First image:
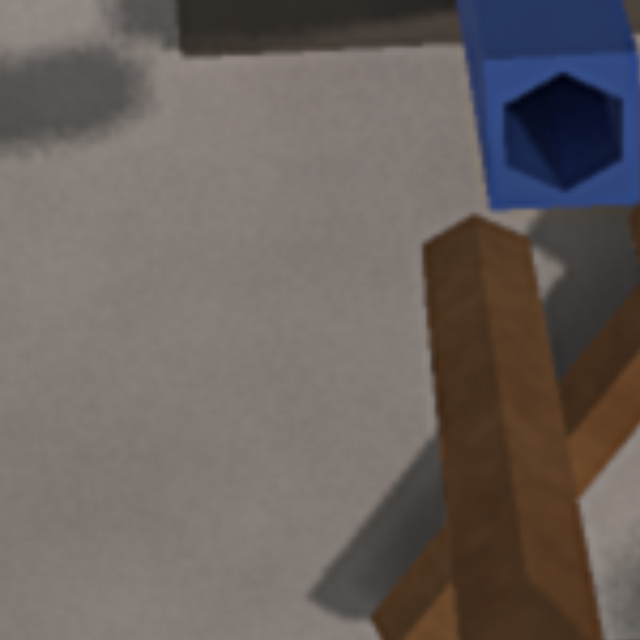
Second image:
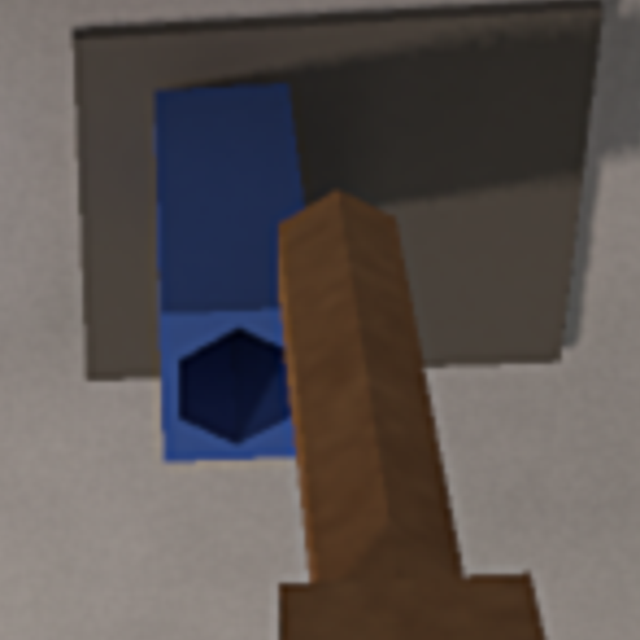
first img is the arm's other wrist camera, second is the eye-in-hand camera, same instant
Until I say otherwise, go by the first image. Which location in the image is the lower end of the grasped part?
(476, 265)
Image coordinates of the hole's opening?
(563, 132)
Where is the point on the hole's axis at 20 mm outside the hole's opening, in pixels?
(595, 271)
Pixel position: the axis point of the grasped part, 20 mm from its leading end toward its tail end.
(497, 416)
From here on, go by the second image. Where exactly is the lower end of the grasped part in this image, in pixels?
(335, 249)
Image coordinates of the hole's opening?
(237, 387)
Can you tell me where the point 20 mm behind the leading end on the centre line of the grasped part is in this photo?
(356, 390)
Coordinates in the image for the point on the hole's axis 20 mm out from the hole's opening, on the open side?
(248, 532)
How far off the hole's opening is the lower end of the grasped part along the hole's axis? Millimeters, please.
0.2 mm
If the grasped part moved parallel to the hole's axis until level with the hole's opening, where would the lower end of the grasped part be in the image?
(335, 248)
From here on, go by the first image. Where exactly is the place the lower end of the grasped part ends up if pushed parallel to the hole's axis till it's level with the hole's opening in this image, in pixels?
(476, 264)
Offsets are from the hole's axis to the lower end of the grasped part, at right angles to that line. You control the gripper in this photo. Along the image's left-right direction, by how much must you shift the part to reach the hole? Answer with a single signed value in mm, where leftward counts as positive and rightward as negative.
-8.7 mm
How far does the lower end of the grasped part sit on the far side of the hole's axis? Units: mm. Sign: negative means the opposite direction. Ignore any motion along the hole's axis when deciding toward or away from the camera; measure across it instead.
10.5
